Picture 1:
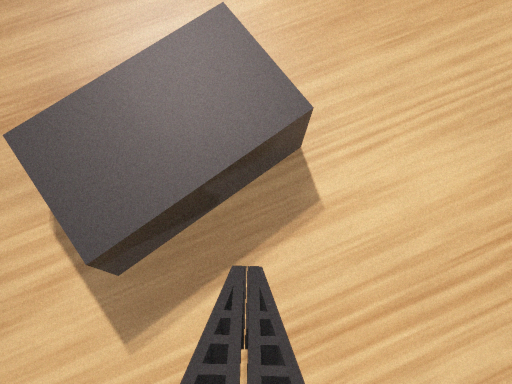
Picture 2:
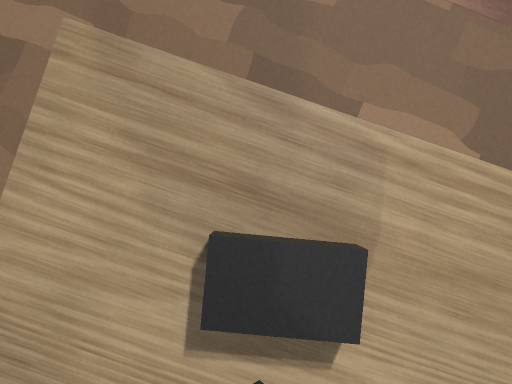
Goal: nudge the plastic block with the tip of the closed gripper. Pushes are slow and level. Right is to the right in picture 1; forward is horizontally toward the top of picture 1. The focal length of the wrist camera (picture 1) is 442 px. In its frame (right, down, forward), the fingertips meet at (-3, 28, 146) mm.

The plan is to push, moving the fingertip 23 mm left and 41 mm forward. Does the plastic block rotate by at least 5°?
No
